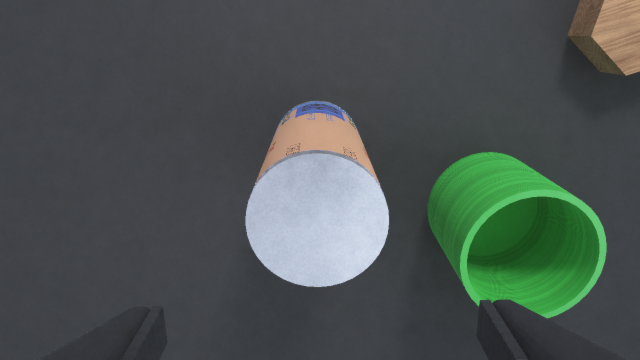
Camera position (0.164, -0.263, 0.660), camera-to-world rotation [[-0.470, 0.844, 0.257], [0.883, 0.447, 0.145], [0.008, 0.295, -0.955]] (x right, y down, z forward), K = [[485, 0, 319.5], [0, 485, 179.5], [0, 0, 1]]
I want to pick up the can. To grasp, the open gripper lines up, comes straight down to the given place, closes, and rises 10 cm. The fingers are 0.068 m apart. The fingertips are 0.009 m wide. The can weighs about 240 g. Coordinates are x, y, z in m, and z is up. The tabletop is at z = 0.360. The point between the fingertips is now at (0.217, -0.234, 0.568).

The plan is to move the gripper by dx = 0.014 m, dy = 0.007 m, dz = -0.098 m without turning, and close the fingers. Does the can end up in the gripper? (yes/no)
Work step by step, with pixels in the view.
Open fingertips: (236, 222) and (398, 219)
Their height above the table: 0.111 m
Way in: clear.
The fingers overlap it by 0.023 m from their tips.
Width at the pads: 0.051 m
Once gripped, the pads press on it about 5° from head-on.
Weight: about 240 g
Center of mass: (317, 172), 0.009 m horizontally from the middle of where it's gripped
The pads can hold that.
Answer: yes
